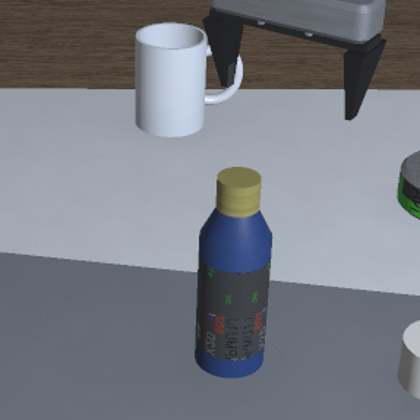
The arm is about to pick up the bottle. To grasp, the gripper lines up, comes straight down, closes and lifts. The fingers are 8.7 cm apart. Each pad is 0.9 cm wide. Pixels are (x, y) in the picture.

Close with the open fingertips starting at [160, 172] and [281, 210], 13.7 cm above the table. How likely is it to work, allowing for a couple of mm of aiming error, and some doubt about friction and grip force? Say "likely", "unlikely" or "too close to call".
unlikely
